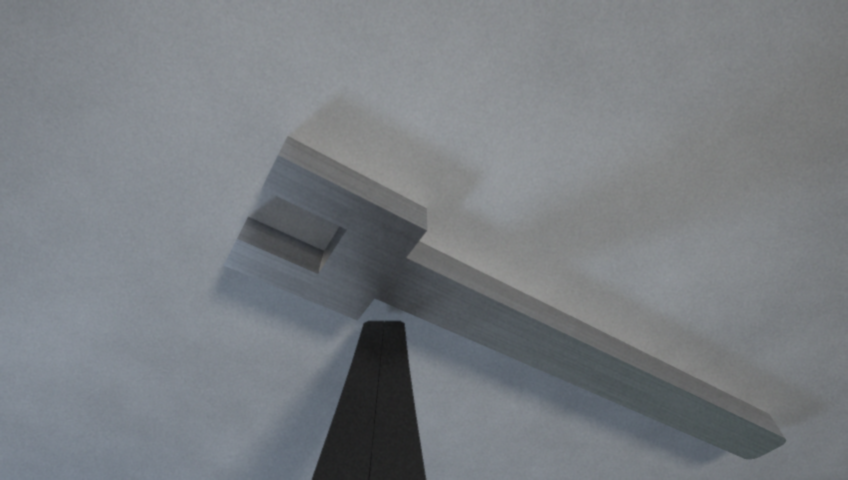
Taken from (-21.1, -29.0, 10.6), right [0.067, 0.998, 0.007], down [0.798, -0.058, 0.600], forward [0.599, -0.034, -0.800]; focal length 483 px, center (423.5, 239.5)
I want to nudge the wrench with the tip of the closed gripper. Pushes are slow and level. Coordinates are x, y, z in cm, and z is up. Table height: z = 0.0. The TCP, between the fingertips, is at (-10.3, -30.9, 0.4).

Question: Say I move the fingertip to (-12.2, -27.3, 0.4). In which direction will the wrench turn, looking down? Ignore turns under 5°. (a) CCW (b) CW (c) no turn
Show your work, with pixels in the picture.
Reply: The push goes from (384, 325) to (506, 273).
In the picture, it goes mostly right.
The center of mass is at (540, 336).
The push's line passes above the center of mass.
Pushing right, above the center of mass, turns it clockwise.
Answer: b

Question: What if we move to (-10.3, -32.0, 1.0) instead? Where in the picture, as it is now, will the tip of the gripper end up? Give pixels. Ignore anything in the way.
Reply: (347, 343)

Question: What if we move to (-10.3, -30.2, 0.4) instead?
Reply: (406, 324)
